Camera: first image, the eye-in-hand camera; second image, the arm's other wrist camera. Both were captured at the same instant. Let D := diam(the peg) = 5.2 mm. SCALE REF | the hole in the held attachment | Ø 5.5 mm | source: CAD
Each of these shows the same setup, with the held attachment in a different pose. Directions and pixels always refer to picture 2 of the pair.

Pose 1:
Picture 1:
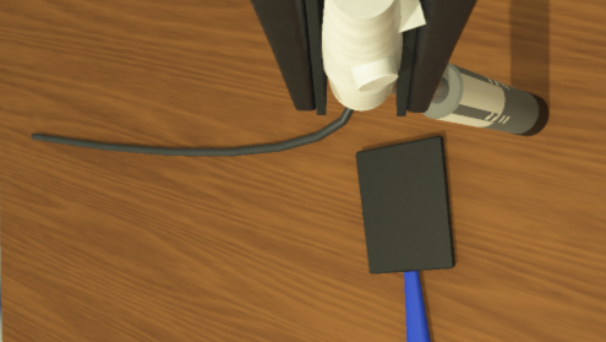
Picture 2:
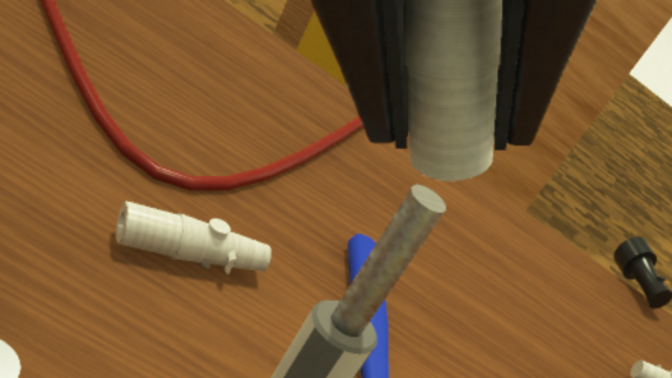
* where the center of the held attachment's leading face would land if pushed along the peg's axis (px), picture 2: (428, 193)

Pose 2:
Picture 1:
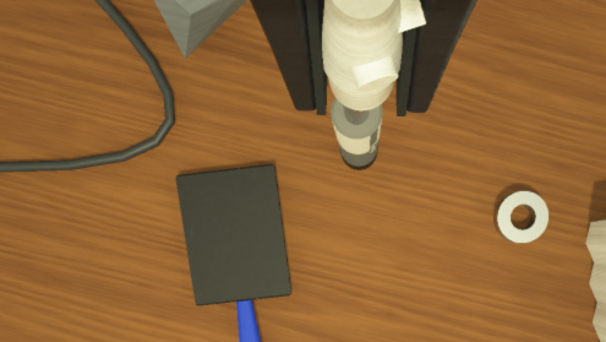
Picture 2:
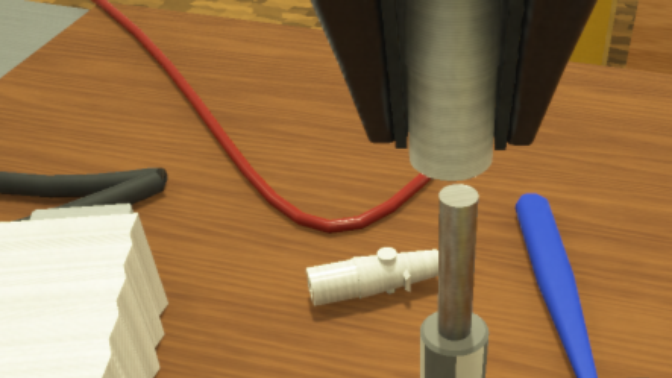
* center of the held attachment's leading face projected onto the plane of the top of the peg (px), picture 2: (450, 195)

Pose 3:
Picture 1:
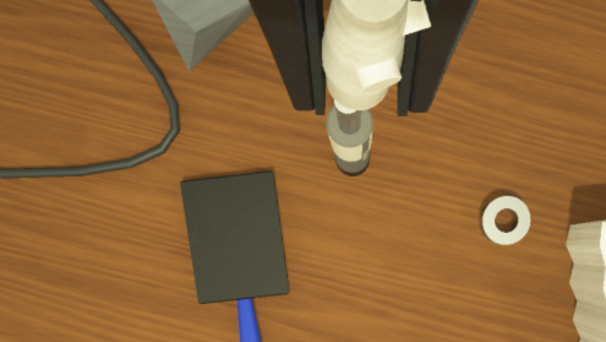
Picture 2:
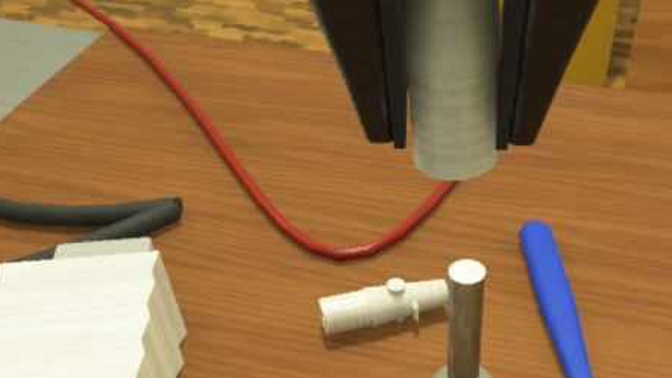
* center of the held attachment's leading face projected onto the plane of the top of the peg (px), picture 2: (453, 269)

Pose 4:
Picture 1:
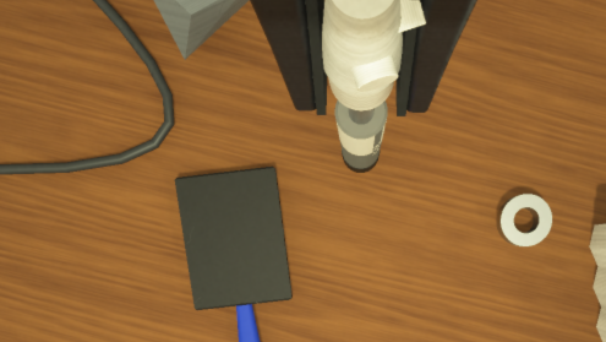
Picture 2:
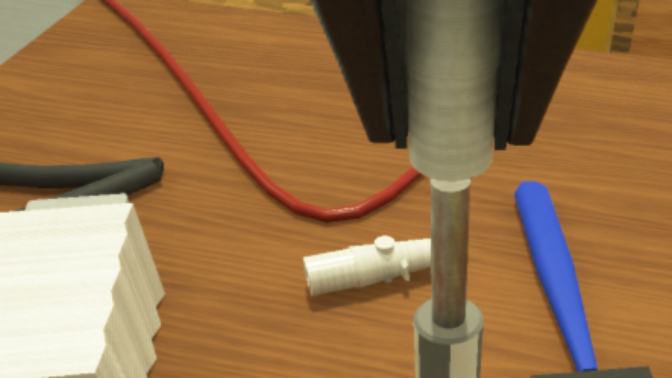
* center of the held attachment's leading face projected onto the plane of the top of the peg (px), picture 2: (450, 180)
